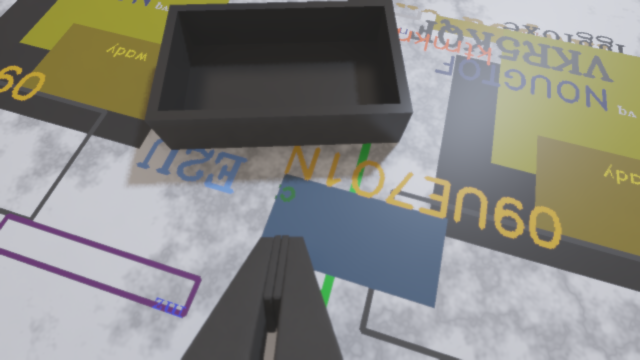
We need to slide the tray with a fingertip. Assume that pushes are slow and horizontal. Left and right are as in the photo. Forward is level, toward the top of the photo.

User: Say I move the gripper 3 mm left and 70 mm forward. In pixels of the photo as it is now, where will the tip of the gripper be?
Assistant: (283, 81)

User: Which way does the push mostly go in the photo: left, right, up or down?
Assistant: up

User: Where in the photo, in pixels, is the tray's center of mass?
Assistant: (284, 78)

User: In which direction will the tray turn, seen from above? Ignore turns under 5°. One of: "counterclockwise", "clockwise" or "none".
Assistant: none

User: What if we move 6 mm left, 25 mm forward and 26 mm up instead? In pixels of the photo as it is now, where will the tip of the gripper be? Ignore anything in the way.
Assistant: (255, 144)
